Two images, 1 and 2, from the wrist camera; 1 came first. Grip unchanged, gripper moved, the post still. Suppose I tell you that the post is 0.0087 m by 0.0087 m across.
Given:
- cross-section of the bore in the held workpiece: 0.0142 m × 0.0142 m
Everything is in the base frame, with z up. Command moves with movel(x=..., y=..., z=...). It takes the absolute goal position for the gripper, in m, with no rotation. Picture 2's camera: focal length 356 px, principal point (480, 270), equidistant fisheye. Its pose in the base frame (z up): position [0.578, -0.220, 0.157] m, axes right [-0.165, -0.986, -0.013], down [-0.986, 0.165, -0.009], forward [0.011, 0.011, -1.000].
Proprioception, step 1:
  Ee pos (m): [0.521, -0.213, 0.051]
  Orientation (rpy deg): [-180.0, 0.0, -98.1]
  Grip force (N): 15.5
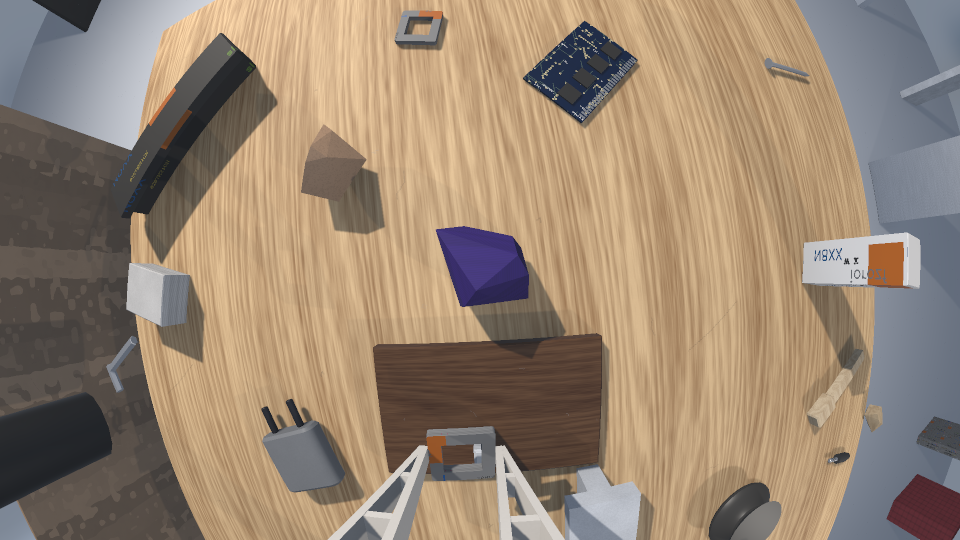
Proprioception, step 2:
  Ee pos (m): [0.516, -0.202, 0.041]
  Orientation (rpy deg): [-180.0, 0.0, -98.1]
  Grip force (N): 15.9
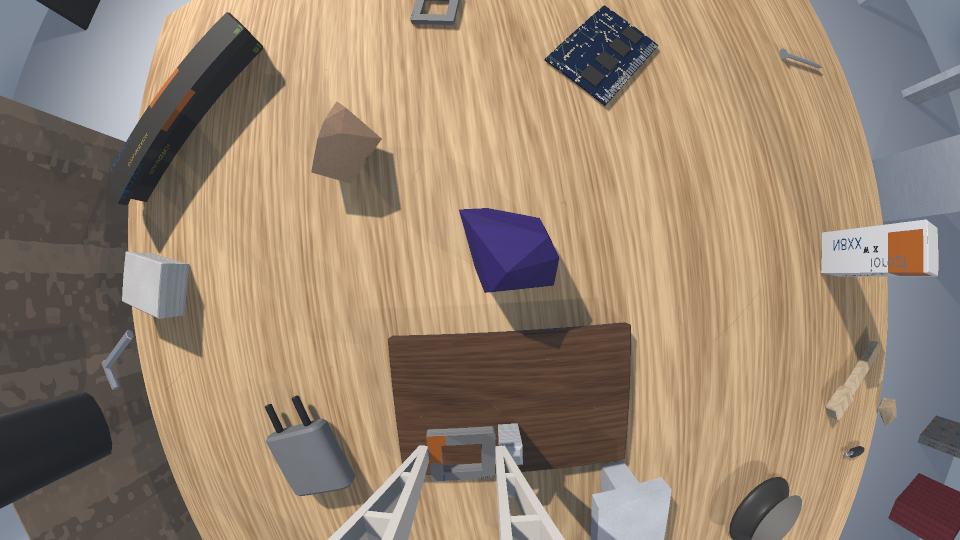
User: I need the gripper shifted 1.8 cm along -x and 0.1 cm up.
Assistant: movel(x=0.498, y=-0.202, z=0.042)
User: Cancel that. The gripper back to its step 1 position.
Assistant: movel(x=0.521, y=-0.213, z=0.051)
